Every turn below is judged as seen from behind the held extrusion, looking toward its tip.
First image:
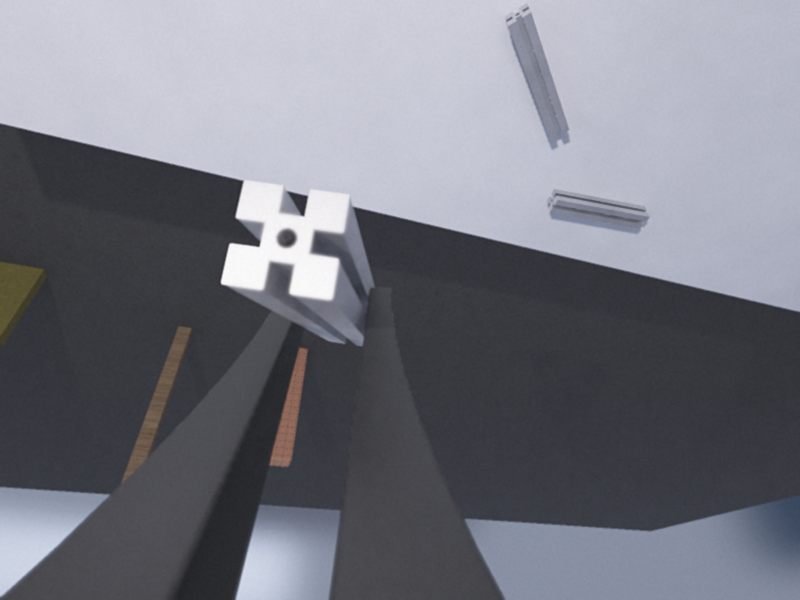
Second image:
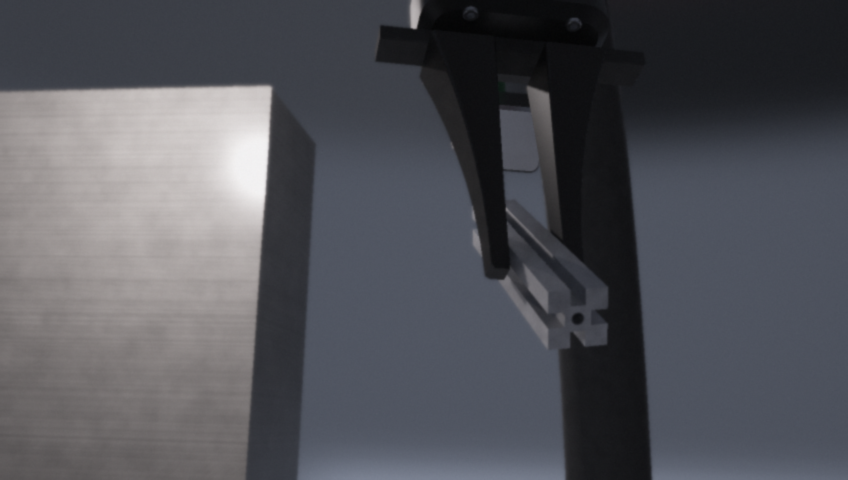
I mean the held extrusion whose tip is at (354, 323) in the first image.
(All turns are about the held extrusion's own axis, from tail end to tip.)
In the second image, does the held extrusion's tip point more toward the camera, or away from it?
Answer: toward
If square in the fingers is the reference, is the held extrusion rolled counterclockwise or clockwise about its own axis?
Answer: clockwise
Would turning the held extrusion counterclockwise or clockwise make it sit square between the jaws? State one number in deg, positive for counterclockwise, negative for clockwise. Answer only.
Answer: 8.3
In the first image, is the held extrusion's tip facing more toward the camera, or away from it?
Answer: away
